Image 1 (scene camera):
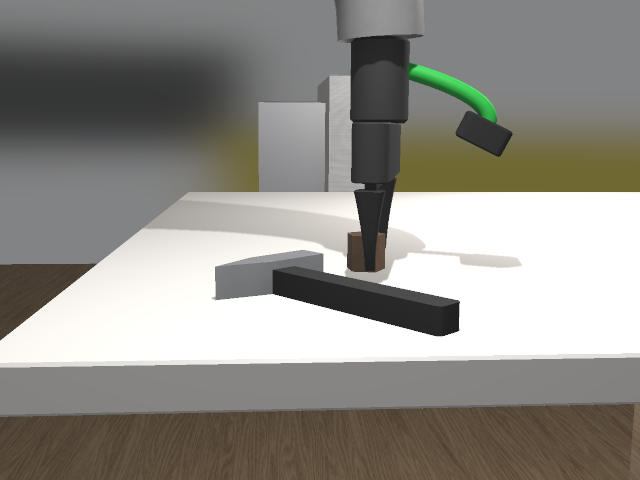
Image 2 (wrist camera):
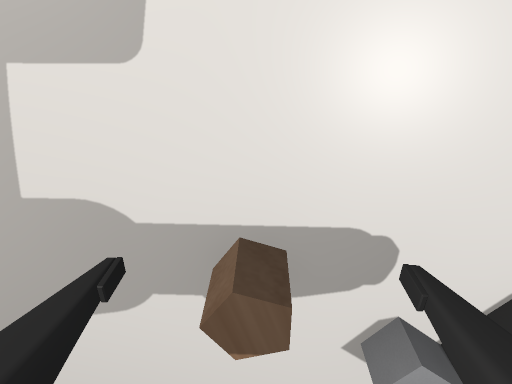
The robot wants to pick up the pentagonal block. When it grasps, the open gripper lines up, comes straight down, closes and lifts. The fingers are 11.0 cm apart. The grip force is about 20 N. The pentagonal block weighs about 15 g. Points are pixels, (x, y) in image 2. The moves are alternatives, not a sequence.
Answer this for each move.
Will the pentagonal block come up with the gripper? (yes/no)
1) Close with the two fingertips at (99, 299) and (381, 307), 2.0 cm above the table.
yes
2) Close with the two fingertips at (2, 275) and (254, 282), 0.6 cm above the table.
no
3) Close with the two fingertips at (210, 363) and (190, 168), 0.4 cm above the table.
no
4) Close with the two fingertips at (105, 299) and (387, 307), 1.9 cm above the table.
yes
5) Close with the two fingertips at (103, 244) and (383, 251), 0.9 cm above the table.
no
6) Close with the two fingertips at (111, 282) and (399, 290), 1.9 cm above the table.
yes
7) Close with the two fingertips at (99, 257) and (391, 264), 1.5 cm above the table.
no
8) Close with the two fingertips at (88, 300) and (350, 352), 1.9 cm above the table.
no
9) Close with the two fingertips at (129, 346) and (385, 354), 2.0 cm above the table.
no
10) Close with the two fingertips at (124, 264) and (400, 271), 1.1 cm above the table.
yes
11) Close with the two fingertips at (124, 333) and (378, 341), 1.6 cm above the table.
no
